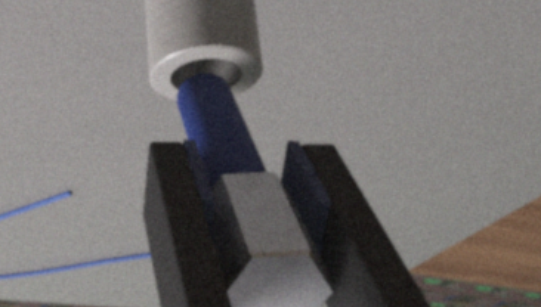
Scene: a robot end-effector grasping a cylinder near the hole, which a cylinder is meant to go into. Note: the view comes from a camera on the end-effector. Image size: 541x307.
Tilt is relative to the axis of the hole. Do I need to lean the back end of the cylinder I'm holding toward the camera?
No.
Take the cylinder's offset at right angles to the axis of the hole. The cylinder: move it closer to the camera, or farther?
Closer
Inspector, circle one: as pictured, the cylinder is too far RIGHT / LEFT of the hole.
Left
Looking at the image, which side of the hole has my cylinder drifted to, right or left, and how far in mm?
Left, 0.7 mm
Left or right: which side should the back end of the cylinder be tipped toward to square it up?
Left
